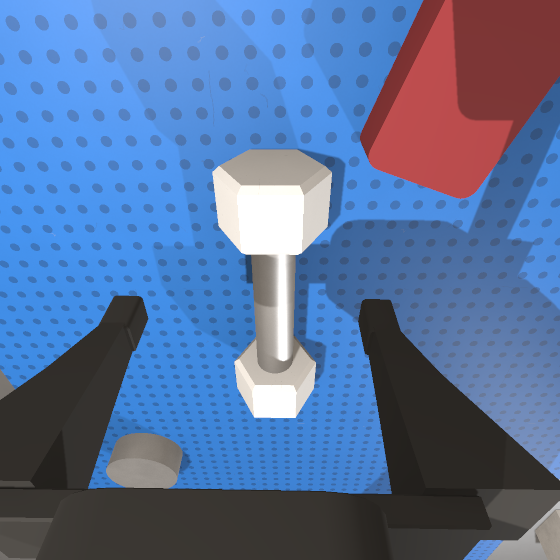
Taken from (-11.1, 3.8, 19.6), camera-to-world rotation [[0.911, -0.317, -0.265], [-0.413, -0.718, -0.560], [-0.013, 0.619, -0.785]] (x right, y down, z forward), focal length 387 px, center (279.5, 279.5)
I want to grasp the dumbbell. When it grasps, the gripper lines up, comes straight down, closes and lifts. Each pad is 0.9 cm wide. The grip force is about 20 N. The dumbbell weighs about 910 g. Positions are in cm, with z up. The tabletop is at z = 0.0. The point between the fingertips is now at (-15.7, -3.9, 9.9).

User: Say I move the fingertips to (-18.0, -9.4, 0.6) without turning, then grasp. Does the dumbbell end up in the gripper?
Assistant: Yes
